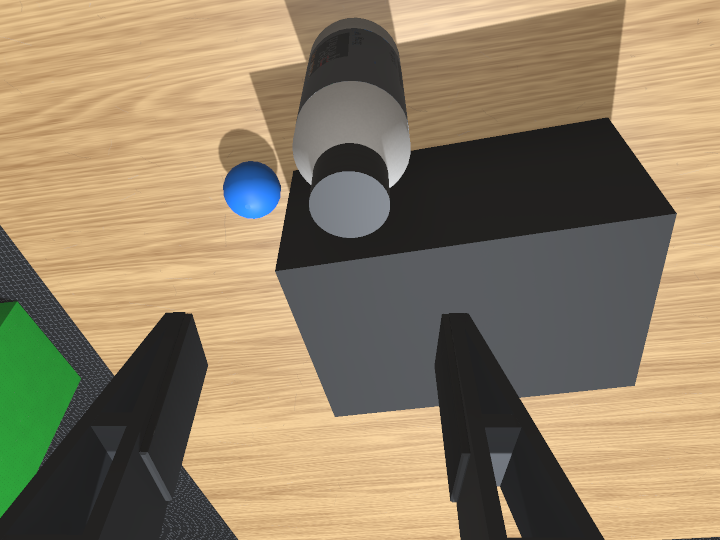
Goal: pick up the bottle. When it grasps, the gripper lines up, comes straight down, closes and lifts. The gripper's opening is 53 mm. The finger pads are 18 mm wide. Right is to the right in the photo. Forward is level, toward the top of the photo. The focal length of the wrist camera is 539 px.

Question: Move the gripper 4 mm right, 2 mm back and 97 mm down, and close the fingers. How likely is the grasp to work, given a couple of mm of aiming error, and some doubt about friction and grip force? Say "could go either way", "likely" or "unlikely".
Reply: could go either way
